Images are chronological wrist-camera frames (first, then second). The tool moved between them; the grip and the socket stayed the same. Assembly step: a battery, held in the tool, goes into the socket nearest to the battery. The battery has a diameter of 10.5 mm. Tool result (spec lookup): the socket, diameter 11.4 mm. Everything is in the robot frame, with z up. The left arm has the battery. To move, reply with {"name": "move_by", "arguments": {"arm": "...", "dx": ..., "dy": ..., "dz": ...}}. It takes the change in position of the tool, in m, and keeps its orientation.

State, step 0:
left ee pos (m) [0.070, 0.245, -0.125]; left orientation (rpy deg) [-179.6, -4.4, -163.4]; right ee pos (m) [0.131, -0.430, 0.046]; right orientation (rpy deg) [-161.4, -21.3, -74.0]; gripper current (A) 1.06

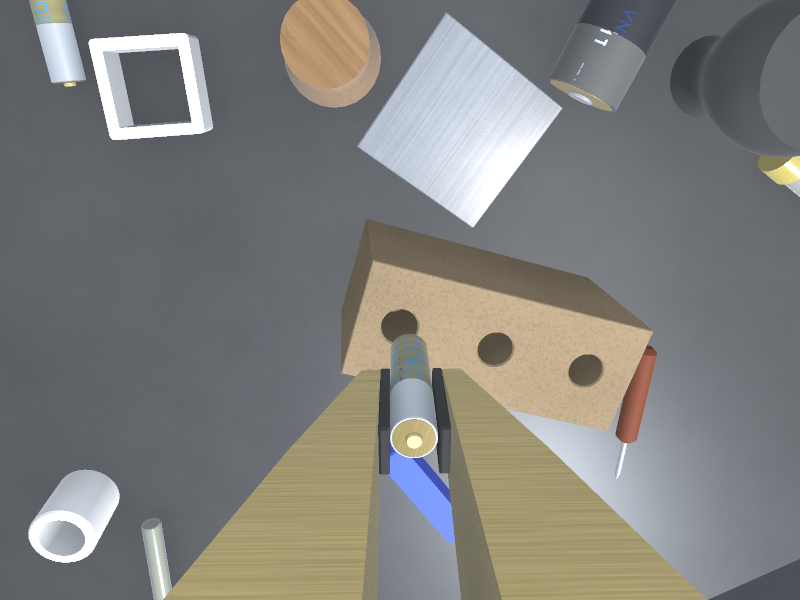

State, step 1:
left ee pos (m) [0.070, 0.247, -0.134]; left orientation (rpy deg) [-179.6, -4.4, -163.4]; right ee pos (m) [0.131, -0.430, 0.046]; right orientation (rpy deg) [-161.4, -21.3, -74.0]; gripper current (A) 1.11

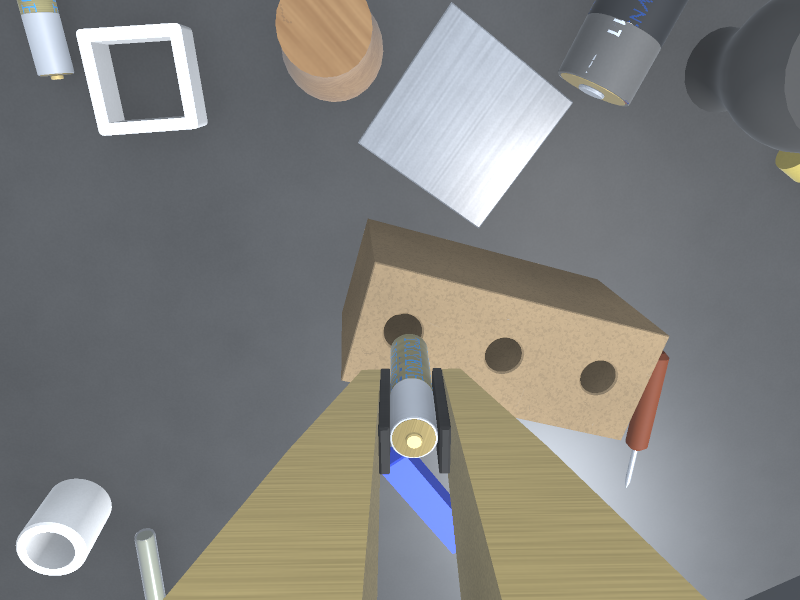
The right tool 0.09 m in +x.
{"name": "move_by", "arguments": {"arm": "right", "dx": 0.090, "dy": 0.000, "dz": 0.000}}
